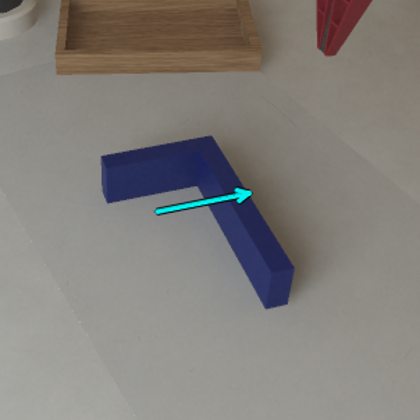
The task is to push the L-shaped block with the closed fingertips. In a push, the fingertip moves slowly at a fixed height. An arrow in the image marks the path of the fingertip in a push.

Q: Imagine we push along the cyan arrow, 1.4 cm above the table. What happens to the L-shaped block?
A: It slides along with almost no turn.
